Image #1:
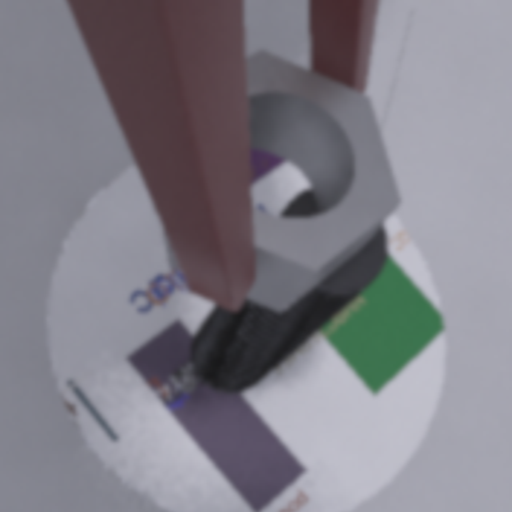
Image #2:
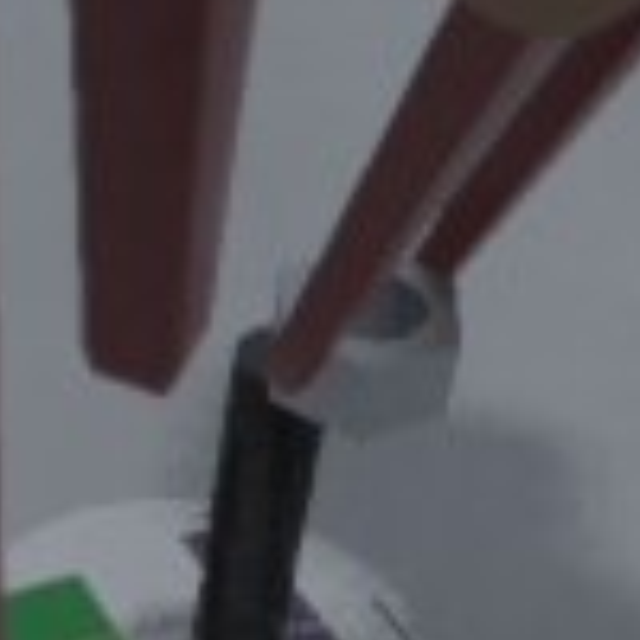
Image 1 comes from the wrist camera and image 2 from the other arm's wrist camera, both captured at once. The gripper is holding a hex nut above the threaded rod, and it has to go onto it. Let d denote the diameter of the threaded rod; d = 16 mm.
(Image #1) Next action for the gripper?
Swing the hex nut's top 2.5 degrees toward the bottom of the picture, pivoting on its lower end. Shift the hex nut 11.1 mm to the right and 2.7 mm toward the bottom of the picture. Then slide it straight on.
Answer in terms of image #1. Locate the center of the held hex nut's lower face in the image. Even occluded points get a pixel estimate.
(256, 205)
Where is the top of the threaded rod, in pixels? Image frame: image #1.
(336, 236)
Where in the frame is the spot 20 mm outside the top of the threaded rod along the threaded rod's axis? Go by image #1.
(396, 169)
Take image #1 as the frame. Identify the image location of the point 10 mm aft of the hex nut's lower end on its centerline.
(278, 167)
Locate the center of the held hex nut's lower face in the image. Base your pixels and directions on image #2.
(355, 376)
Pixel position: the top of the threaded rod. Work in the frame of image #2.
(285, 353)
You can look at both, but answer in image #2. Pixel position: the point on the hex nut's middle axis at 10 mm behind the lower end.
(365, 323)
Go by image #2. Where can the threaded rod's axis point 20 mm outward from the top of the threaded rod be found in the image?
(305, 243)
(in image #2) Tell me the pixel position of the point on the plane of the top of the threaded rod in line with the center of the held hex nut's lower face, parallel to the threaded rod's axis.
(355, 380)
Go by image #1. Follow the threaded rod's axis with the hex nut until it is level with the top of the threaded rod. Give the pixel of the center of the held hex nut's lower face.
(254, 207)
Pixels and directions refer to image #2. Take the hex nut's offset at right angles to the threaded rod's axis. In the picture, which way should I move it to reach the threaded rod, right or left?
left
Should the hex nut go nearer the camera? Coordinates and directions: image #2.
No
